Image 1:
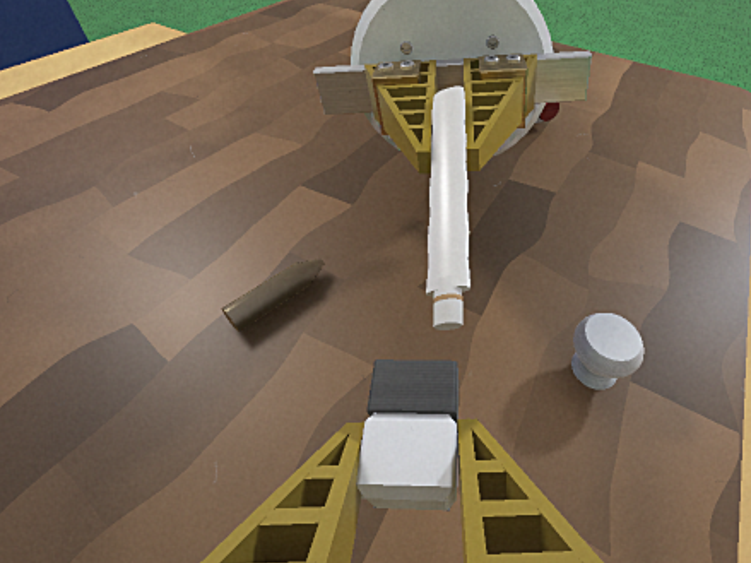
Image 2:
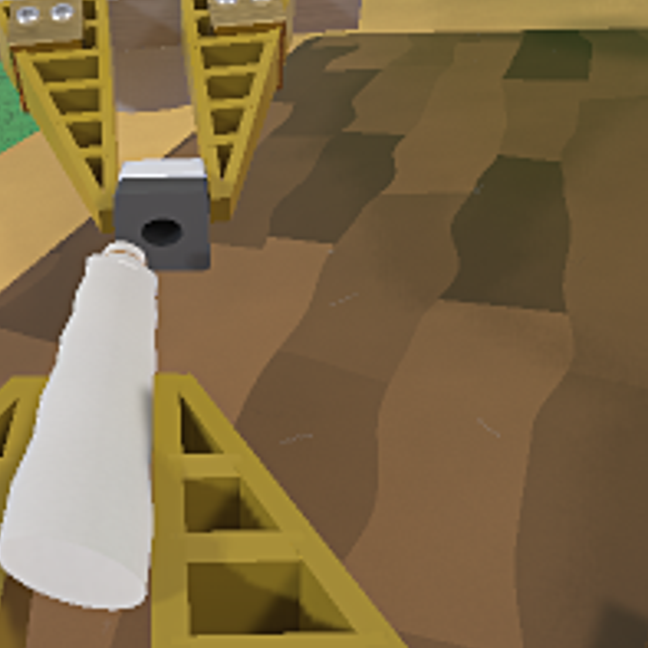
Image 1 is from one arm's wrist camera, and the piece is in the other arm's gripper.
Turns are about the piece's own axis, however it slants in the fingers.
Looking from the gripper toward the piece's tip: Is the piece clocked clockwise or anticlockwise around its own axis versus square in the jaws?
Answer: clockwise

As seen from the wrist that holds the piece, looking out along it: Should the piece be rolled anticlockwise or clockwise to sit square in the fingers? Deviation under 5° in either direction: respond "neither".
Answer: anticlockwise
